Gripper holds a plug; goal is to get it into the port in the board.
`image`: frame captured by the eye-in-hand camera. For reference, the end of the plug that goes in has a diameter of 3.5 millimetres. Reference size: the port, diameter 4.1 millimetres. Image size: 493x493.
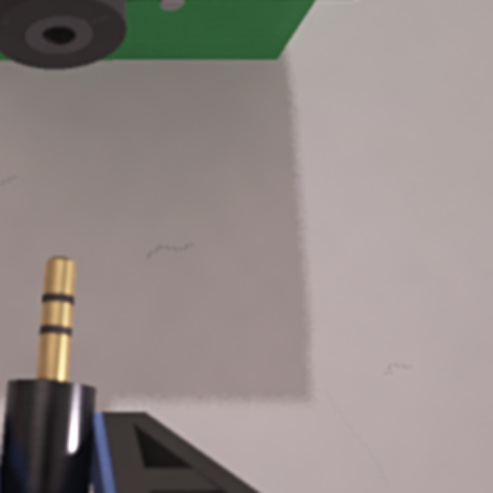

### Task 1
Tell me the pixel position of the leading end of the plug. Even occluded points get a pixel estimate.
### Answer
(61, 259)
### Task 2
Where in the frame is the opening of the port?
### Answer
(58, 35)
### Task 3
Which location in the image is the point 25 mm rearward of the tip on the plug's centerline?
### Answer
(43, 490)
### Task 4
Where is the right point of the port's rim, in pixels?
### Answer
(76, 34)
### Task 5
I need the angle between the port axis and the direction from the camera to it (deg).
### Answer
59°
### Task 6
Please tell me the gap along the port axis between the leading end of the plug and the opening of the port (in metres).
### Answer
0.0269 m
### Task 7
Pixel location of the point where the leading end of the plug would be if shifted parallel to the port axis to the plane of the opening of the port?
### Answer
(58, 38)
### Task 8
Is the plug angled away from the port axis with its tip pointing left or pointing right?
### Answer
right
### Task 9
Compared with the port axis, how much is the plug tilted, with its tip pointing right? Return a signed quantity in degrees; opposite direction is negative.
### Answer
5
